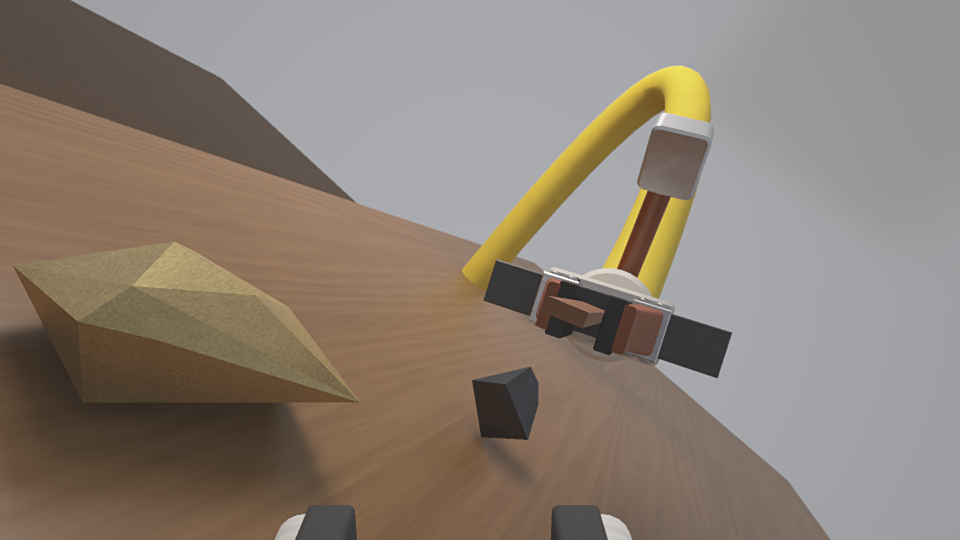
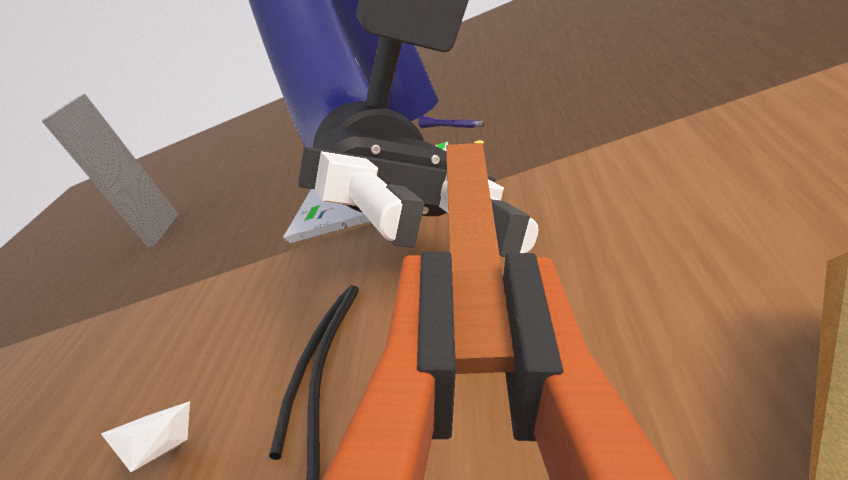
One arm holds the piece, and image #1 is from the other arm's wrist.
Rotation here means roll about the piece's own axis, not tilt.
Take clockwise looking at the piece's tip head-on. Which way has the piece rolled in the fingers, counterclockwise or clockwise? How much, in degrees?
5° clockwise

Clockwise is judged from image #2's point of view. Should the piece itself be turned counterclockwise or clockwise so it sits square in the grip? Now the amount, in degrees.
5° clockwise

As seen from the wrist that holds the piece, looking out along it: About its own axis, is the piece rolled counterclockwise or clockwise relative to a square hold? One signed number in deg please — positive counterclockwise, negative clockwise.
5

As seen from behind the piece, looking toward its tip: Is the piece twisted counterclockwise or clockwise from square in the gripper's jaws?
counterclockwise
